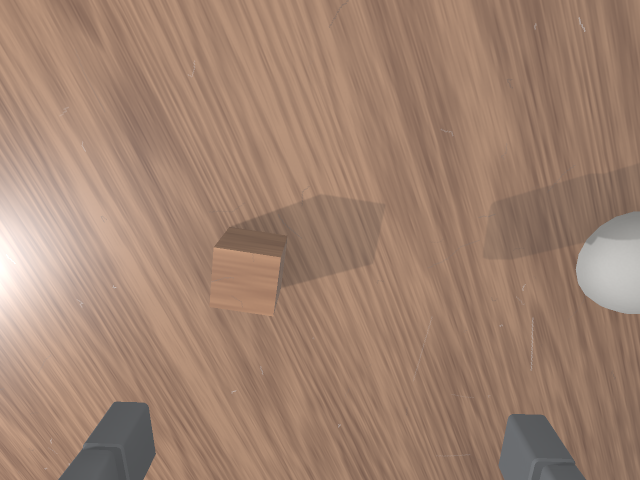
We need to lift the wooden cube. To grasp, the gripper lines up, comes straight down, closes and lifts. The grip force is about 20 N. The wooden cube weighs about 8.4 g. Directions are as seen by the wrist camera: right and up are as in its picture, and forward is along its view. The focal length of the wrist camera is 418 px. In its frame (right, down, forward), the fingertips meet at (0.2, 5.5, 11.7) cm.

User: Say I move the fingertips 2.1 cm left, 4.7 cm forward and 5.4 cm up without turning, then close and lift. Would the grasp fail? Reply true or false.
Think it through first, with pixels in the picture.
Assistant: Open fingertips: (147, 240) and (395, 245)
Their height above the table: 0.8 cm
Way in: clear.
The fingers overlap it by 1.6 cm from their tips.
Width at the pads: 2.5 cm
Once gripped, the pads press on it about 5° from head-on.
Weight: about 8.4 g
Center of mass: (250, 269), 0.9 cm horizontally from the middle of where it's gripped
The pads can hold that.
Answer: false
